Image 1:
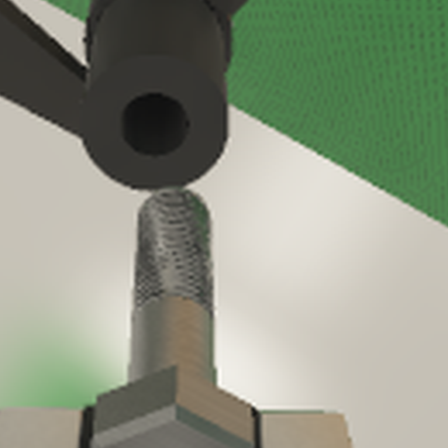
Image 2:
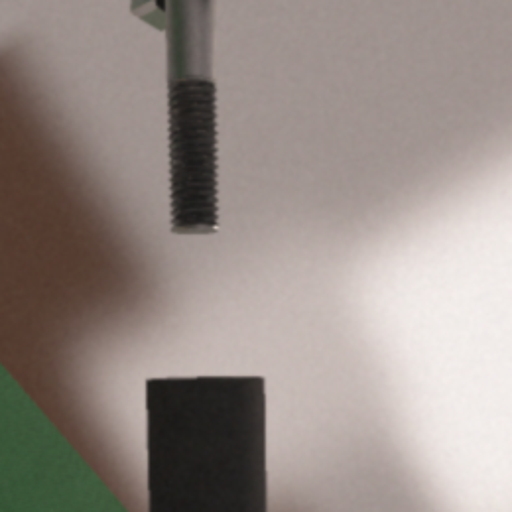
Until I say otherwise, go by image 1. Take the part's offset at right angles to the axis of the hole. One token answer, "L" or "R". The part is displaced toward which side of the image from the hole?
R
